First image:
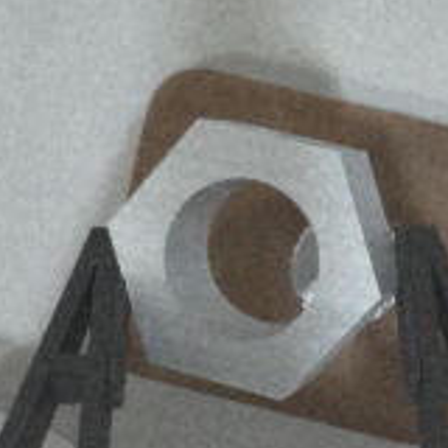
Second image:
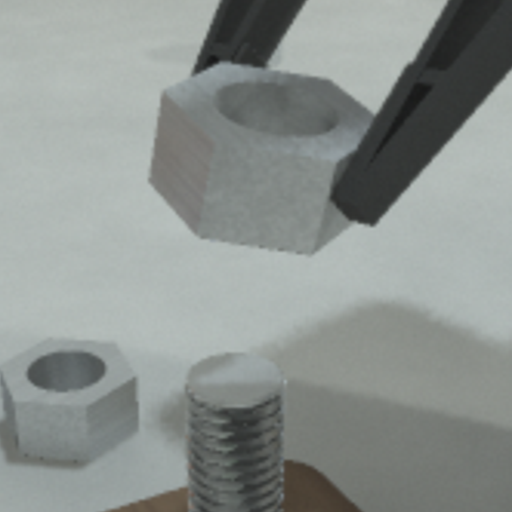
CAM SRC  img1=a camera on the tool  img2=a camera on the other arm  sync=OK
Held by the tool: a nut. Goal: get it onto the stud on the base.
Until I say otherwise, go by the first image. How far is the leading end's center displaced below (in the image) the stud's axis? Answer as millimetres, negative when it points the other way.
-2.5
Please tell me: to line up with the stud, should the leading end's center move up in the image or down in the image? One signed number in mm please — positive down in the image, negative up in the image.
2.5
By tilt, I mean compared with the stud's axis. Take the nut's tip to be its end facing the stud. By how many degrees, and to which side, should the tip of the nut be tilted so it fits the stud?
11° to the left
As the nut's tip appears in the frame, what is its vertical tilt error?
Tip tilted up
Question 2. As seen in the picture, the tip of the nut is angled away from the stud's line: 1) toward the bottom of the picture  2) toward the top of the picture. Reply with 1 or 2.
2
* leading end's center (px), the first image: [277, 250]
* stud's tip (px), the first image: [347, 268]
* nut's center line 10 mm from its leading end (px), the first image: [250, 257]
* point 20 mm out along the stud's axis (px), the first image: [342, 271]
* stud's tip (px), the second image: [234, 376]
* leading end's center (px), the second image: [255, 200]
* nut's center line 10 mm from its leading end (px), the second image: [270, 133]
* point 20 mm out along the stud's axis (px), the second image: [234, 260]
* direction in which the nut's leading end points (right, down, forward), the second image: [-0.11, 0.79, 0.60]
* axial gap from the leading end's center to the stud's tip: 32.4 mm
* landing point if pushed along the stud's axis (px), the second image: [253, 399]
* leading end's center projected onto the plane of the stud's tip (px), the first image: [297, 250]
